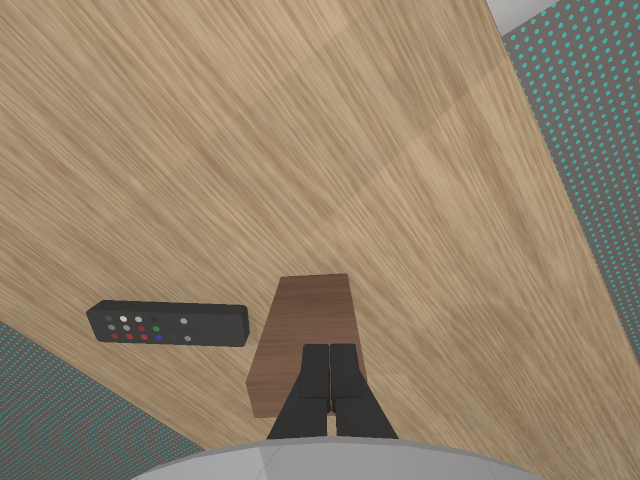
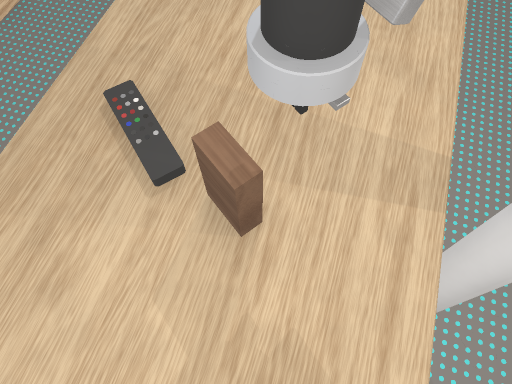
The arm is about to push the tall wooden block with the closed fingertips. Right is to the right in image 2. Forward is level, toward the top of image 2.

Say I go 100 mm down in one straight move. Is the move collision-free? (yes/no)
yes
